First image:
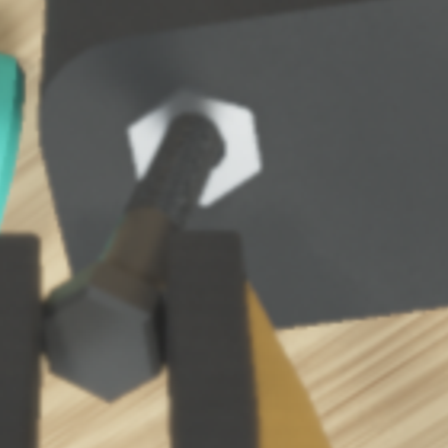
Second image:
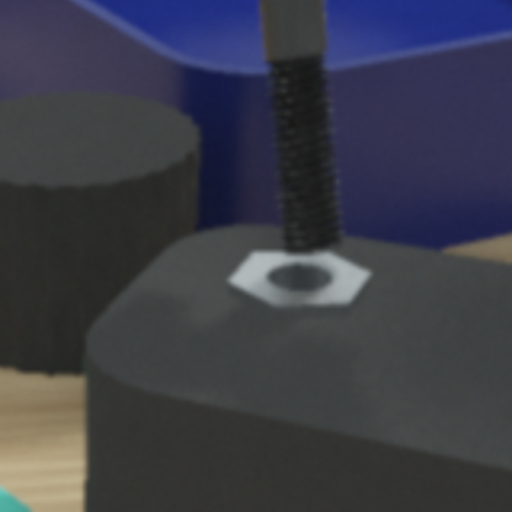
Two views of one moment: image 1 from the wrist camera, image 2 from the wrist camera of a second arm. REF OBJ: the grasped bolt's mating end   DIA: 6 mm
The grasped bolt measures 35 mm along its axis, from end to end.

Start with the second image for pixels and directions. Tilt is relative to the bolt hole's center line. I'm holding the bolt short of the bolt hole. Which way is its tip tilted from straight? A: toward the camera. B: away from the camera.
A

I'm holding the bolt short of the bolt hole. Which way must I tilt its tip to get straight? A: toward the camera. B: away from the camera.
B

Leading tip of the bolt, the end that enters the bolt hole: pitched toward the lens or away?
Toward the lens

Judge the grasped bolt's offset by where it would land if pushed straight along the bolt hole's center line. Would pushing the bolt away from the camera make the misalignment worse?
Yes

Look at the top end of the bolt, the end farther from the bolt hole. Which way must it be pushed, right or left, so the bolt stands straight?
Right

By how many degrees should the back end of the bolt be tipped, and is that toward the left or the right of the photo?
11°, toward the right.

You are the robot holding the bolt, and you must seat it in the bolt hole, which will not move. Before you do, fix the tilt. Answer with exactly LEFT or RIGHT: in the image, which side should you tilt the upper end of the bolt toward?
RIGHT

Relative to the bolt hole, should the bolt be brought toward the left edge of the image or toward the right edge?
It should be brought toward the left edge.
